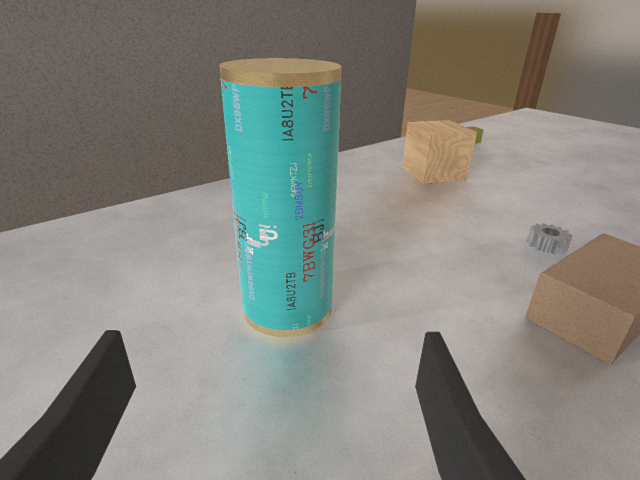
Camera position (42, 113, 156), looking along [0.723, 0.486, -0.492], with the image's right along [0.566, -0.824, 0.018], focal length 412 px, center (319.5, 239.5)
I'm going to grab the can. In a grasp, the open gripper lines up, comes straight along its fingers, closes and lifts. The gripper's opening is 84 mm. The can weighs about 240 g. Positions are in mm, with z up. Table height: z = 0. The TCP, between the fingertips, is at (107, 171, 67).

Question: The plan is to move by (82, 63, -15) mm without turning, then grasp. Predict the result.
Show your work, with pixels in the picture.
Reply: Open fingertips: (204, 234) and (364, 236)
Their height above the table: 52 mm
Way in: clear.
The fingers overlap it by 21 mm from their tips.
Width at the pads: 51 mm
Once gripped, the pads press on it about 10° from head-on.
Weight: about 240 g
Center of mass: (284, 204)
The pads can hold that.
Answer: It's held firmly, and lifts cleanly.

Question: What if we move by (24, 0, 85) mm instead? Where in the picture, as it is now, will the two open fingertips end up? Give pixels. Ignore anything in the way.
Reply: (144, 26) and (510, 33)

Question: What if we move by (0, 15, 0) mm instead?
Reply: (98, 338) and (373, 339)
